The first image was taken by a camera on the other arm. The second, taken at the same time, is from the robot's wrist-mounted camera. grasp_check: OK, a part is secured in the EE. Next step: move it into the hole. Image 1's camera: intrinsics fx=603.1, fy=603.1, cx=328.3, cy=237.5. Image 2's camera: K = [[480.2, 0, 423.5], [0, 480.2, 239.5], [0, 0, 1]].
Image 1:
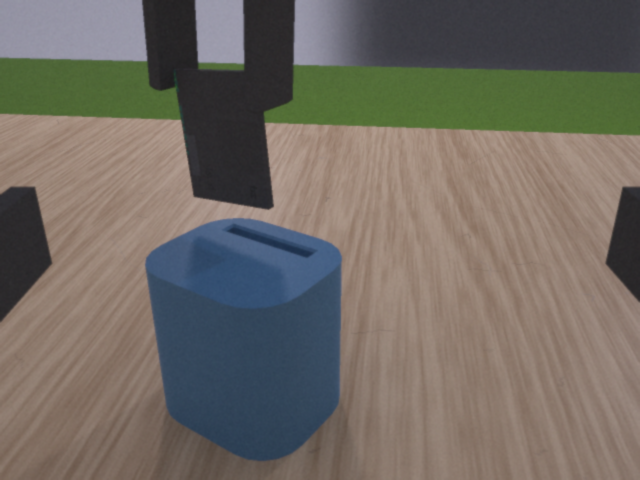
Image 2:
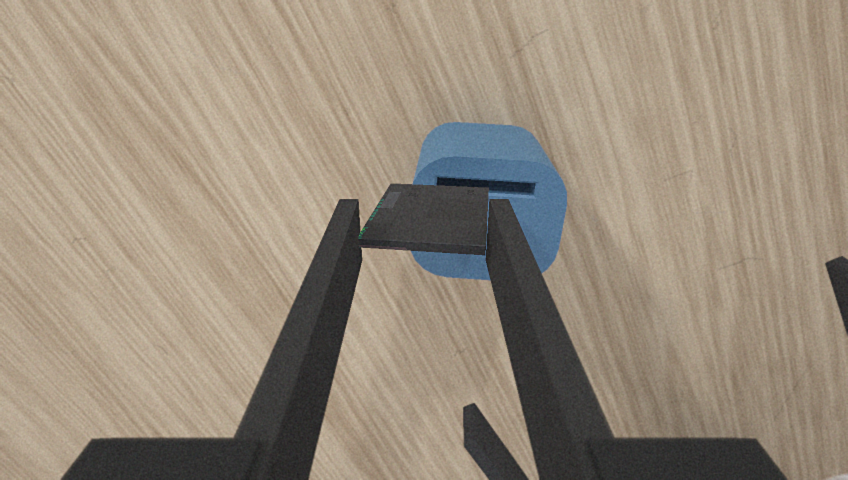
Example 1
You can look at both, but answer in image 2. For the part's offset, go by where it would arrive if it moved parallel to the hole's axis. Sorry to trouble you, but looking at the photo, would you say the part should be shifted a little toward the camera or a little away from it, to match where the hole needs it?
away
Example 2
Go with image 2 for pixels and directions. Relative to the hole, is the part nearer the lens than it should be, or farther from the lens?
Nearer
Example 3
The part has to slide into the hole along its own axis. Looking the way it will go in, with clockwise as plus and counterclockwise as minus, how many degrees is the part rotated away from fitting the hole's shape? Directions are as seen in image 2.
-3°
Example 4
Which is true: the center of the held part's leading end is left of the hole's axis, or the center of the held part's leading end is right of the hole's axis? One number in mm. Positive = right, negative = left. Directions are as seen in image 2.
-11.6
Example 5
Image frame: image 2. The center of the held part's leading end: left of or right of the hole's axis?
Left
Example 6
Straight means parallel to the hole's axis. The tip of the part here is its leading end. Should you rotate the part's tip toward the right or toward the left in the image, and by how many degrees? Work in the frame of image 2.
Toward the left, 5°
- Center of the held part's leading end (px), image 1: (232, 202)
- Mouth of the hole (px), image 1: (268, 239)
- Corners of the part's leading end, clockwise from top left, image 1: (193, 197), (199, 194), (274, 207), (268, 210)
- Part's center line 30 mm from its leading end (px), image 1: (215, 78)
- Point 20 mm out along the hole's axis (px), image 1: (264, 161)
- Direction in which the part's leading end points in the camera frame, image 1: [0.06, 0.91, 0.40]
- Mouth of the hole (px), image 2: (485, 187)
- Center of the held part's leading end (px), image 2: (439, 189)
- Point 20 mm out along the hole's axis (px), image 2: (490, 217)
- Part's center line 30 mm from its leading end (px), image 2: (421, 242)
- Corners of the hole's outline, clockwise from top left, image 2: (436, 177), (536, 184), (534, 196), (436, 190)
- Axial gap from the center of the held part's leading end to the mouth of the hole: 6.7 mm
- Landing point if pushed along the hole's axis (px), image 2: (439, 180)
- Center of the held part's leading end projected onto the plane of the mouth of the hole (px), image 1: (234, 226)
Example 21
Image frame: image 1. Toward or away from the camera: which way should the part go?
Toward the camera
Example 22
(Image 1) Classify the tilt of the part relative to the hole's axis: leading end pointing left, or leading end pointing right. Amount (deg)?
Right, 3 deg
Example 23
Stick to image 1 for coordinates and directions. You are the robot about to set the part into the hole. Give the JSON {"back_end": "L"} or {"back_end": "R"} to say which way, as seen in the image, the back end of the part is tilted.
{"back_end": "L"}
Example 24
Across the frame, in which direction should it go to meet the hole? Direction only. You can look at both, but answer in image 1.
right
